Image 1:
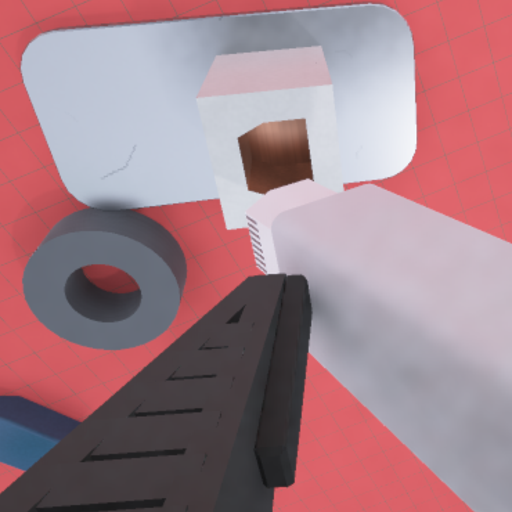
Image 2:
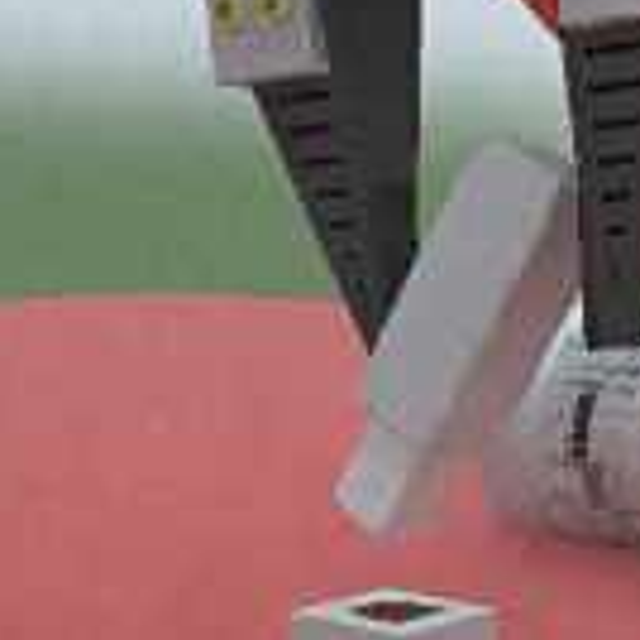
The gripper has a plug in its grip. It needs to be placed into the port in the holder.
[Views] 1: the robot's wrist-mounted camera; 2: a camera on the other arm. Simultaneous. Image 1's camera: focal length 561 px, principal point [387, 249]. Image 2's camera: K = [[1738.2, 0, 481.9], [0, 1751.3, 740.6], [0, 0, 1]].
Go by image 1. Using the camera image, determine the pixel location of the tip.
[282, 227]

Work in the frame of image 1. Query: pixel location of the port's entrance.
[276, 161]

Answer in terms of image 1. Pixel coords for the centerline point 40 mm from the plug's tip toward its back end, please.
[478, 359]

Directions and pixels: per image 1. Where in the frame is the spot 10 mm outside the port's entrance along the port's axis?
[276, 186]

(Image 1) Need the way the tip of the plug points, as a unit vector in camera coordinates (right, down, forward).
[-0.59, -0.33, 0.74]

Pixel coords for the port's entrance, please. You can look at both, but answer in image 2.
[394, 610]

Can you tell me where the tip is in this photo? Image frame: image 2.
[378, 515]

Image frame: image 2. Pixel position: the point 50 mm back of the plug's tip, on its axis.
[546, 183]

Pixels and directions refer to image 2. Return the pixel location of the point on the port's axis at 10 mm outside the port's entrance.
[396, 541]

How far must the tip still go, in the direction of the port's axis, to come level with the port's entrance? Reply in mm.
14.3 mm

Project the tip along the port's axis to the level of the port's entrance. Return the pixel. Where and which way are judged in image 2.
[376, 616]

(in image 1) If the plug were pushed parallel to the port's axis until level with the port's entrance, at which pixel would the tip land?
[283, 187]

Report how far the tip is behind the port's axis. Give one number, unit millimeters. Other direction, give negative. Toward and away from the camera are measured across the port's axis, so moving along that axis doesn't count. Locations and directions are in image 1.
4.6

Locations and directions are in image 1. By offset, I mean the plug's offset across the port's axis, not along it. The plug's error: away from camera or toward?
Away from the camera.

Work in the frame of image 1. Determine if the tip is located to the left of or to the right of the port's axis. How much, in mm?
right, 1.0 mm

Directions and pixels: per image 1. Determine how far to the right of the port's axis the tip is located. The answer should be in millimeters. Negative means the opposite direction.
1.0

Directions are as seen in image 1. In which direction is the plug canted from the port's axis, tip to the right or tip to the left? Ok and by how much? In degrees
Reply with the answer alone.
left, 26°

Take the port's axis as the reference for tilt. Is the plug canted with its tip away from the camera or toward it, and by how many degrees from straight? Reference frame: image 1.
Tip away from the camera, 9°

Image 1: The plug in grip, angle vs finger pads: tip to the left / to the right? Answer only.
left

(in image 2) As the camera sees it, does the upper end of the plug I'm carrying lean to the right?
Yes
